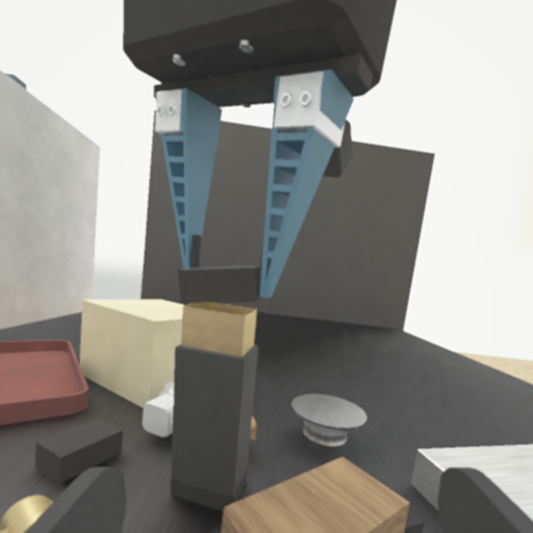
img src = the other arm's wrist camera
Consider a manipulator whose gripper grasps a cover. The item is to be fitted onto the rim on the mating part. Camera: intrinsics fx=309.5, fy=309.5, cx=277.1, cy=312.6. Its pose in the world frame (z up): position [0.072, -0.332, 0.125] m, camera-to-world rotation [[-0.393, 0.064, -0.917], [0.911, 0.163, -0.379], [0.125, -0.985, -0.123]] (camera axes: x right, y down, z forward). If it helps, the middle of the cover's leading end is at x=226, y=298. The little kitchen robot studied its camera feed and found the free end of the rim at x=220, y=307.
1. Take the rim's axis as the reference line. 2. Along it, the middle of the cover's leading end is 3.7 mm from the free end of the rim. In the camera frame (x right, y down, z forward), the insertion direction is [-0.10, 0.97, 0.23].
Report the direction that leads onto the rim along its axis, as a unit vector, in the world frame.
[-0.10, -0.02, -0.99]
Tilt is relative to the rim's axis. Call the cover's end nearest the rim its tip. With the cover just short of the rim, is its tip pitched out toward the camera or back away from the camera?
Out toward the camera
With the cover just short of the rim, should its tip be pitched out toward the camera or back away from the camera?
Back away from the camera
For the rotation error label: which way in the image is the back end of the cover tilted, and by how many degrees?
Left, 8°
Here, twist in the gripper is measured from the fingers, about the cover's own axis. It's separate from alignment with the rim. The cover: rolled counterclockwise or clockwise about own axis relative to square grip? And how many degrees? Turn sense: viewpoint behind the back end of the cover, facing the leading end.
23° counterclockwise
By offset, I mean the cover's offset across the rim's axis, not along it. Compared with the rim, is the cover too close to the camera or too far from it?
Too far
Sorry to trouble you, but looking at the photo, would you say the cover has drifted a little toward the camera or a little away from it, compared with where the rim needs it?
away
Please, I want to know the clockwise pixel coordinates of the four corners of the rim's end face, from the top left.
x=182, y=306, x=200, y=300, x=256, y=308, x=245, y=316
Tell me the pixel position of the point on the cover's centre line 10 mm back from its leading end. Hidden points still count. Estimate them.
x=224, y=278
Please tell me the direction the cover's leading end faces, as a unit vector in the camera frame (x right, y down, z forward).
[0.04, 0.98, 0.20]
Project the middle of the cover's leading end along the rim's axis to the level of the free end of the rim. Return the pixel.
x=225, y=305
